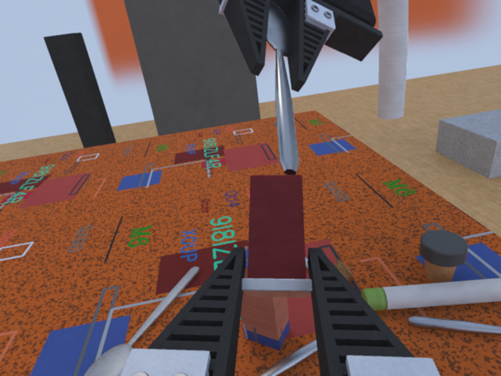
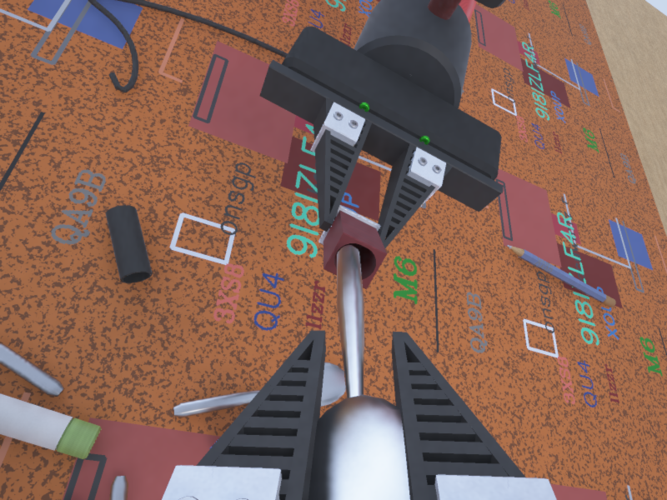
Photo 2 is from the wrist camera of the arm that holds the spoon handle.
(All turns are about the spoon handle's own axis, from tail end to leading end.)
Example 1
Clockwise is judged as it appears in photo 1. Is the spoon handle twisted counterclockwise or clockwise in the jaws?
Clockwise
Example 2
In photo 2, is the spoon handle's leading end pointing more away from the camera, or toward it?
Away
